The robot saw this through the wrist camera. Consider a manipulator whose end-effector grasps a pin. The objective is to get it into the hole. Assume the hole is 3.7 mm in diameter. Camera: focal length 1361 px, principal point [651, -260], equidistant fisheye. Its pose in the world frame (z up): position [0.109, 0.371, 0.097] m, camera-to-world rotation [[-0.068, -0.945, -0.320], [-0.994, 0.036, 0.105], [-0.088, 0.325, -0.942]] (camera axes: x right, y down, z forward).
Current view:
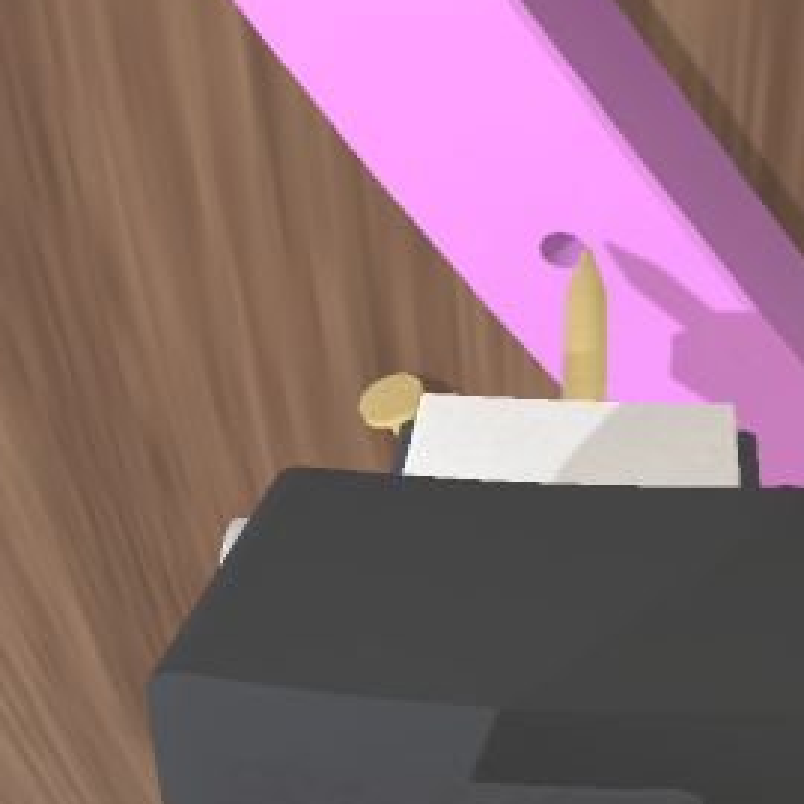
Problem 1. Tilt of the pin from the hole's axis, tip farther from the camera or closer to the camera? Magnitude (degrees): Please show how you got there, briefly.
If it were straight, the pin would be seen about 41° from end-on
It's seen about 48° from end-on
Its rear end leans 48 - 41 = 7° farther from the camera, so its tip points closer to the camera
Answer: closer, 7°

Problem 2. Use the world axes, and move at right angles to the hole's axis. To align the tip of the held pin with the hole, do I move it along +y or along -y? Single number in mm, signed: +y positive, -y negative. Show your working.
Move right ≈ -1.8 mm, along [-0.25, -0.97, 0.00]
Move farther from the camera ≈ 2.6 mm, along [-0.97, 0.25, 0.00]
y: -1.8 × -0.97 + 2.6 × 0.25 = 2.4 mm
Answer: 2.4

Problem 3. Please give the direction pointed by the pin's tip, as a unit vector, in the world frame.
[0.13, 0.10, -0.99]

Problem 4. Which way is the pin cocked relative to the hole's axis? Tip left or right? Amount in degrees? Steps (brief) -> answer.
Tip at [586, 247]
10 mm back along its center line: [584, 348]
If it were straight, that would be at [569, 336]
The difference has a component of 17.9 px right
At about 14.17 px/mm, that's 17.9 / 14.17 = 1.3 mm
Its rear end leans asin(1.3 / 10) = 7° that way, so its tip points left
Answer: left, 7°

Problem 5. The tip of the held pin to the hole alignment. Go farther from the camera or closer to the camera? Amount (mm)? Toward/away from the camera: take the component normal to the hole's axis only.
farther, 2.6 mm

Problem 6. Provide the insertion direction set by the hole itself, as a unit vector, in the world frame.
[0.00, 0.00, -1.00]

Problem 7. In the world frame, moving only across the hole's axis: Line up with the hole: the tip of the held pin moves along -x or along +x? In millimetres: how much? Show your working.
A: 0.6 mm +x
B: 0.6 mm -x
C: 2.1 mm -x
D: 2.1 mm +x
Move right ≈ -1.8 mm, along [-0.25, -0.97, 0.00]
Move farther from the camera ≈ 2.6 mm, along [-0.97, 0.25, 0.00]
x: -1.8 × -0.25 + 2.6 × -0.97 = -2.1 mm
Answer: C
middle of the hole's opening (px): [563, 250]
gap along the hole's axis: 2.1 mm
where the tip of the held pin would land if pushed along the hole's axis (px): [590, 230]
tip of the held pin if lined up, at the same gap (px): [559, 267]
